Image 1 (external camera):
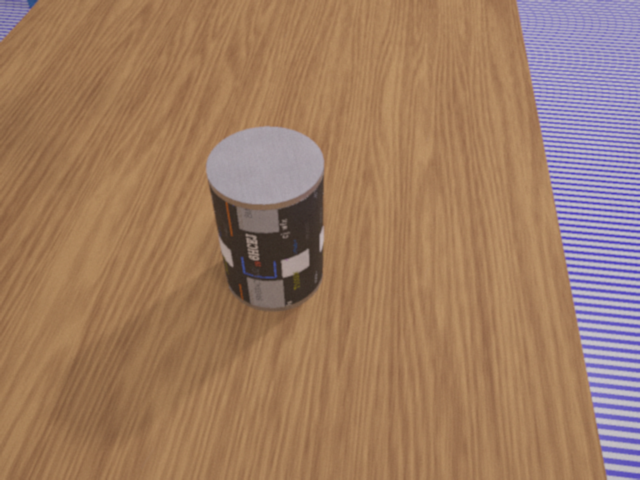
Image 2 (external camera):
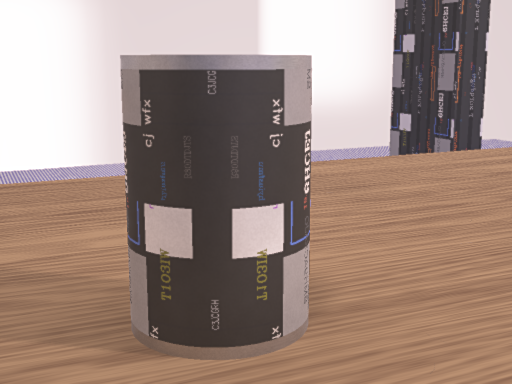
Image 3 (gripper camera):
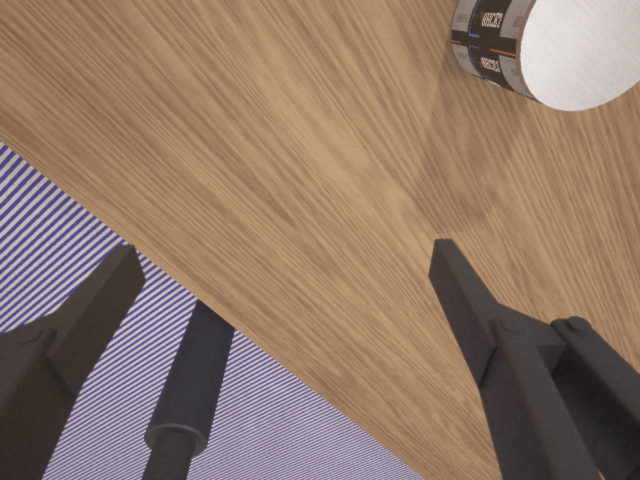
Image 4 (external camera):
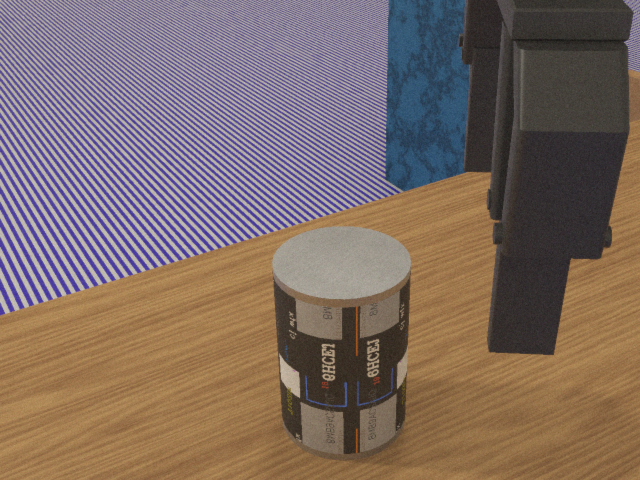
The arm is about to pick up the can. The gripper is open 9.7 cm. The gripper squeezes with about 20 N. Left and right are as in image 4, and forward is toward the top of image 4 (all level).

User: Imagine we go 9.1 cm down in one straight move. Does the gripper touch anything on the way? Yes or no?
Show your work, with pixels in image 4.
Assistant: Path of the gripper's tip: (499, 241) to (477, 460)
Height above the table: 21.0 cm to 11.9 cm
Nothing is in the way.
Answer: No
